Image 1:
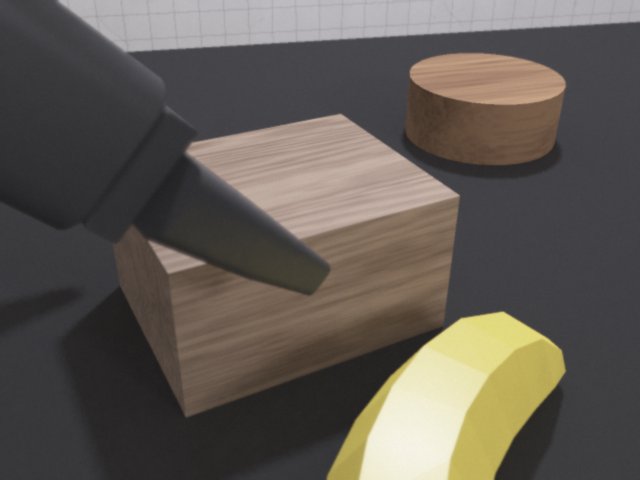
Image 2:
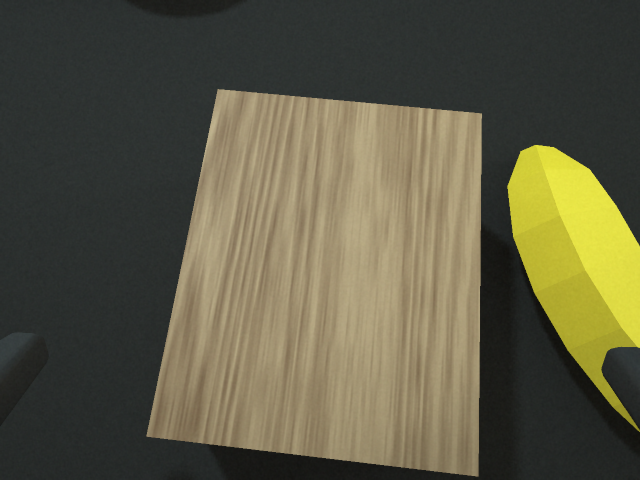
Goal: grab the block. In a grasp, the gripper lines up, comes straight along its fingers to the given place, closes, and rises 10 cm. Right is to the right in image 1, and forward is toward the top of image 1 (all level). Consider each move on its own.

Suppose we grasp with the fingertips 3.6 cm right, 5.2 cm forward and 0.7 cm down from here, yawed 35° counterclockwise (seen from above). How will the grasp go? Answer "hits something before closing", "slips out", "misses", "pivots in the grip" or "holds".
slips out

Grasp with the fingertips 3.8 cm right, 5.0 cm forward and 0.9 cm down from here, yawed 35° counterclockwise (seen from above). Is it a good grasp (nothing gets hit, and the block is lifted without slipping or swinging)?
No.

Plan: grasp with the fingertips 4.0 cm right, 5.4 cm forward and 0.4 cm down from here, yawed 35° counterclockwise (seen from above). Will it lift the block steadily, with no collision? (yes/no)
no

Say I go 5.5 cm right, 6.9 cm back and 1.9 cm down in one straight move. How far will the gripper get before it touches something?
About 2.2 cm

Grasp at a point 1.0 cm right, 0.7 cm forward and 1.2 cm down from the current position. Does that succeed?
Yes

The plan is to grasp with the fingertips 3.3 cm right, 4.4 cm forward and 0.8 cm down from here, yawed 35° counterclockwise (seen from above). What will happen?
It slips out of the fingers as they lift.
